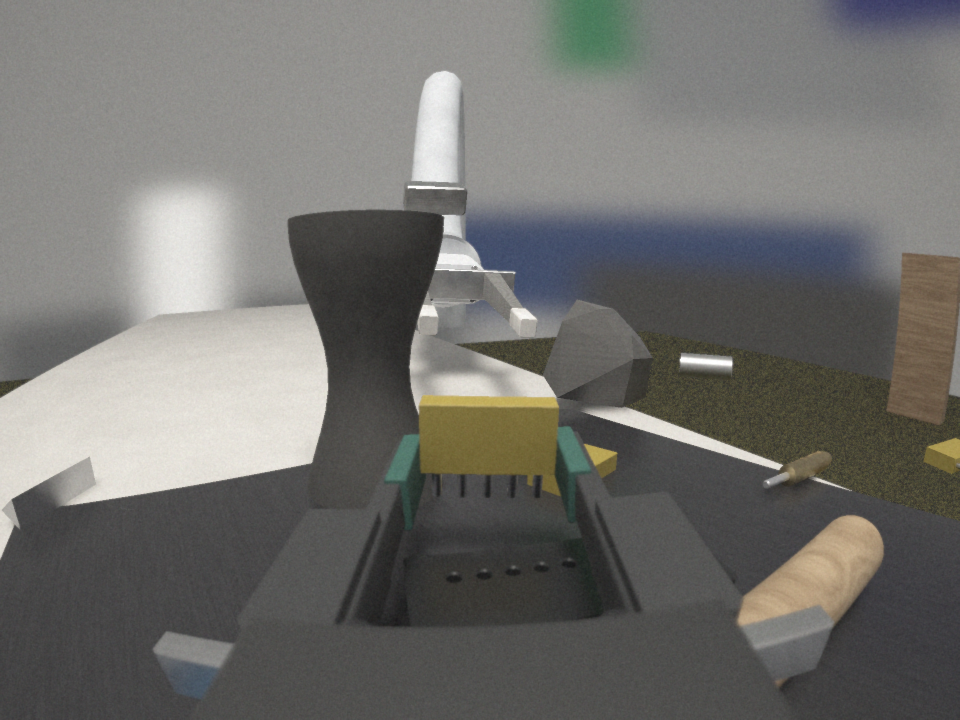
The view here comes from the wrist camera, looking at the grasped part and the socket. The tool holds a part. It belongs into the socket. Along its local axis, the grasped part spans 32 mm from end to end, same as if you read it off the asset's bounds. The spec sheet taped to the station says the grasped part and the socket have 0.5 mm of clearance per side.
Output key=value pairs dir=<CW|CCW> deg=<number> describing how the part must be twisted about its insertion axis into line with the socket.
dir=CCW deg=11.8
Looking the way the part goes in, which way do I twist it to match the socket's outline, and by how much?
Counterclockwise, 11.8°
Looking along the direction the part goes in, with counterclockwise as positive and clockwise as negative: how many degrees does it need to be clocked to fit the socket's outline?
11.8°
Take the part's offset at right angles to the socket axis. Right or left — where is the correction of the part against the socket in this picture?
Right
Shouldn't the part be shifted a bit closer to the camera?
Yes
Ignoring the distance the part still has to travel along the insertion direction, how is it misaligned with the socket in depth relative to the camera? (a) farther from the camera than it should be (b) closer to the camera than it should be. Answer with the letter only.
a
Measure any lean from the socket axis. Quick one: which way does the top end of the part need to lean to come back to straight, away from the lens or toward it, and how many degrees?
Away from the lens, 3.4°
